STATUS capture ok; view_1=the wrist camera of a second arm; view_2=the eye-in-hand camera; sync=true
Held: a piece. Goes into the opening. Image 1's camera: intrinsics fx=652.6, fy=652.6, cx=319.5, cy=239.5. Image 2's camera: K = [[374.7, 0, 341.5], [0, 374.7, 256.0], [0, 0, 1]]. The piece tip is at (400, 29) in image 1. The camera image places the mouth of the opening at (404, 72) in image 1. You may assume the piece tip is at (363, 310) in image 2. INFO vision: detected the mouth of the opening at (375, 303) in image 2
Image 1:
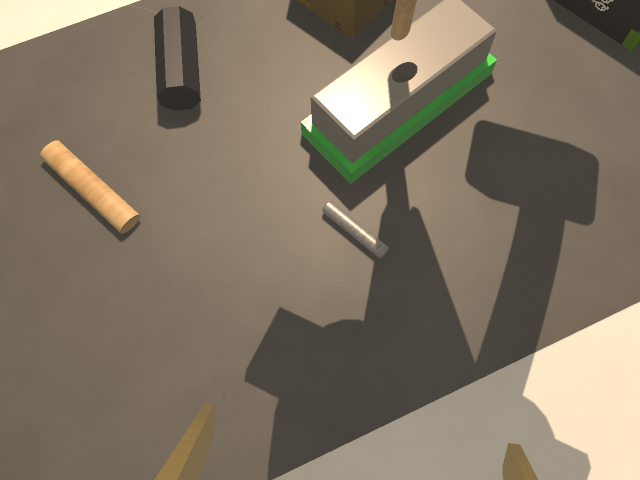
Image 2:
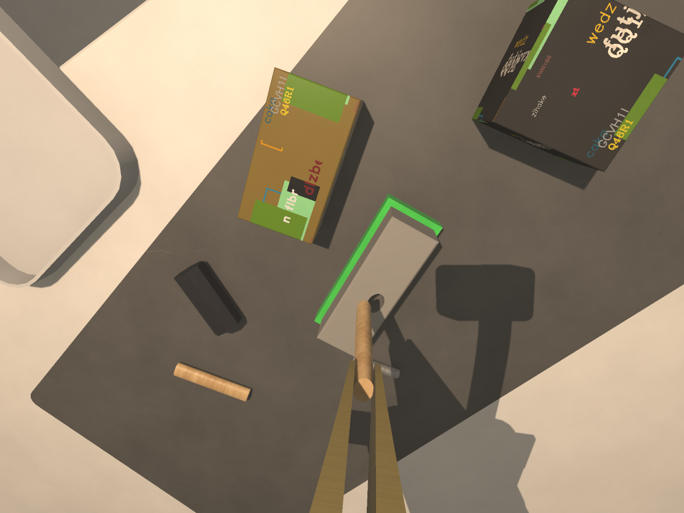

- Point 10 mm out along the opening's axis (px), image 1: (407, 58)
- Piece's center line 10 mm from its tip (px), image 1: (403, 14)
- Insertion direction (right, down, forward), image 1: [0.01, 0.37, 0.93]
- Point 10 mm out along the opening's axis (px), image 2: (375, 311)
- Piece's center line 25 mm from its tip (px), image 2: (363, 337)
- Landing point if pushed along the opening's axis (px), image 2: (364, 293)
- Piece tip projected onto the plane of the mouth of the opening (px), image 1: (396, 57)
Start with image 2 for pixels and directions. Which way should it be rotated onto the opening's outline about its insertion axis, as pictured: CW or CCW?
CW
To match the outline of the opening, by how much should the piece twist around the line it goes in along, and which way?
Clockwise, 23°.
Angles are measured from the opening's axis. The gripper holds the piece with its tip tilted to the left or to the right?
The tip is tilted to the left.
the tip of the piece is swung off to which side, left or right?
left
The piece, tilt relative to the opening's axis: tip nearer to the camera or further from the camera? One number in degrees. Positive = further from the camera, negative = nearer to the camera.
-1
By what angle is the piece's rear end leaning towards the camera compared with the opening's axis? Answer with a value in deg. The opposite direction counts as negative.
-1
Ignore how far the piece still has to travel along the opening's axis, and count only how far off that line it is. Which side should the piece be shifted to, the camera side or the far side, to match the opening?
The far side, 6.5 mm.
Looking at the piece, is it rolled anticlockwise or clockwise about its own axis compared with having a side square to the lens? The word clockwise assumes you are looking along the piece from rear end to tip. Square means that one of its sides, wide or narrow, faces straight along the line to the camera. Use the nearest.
Clockwise
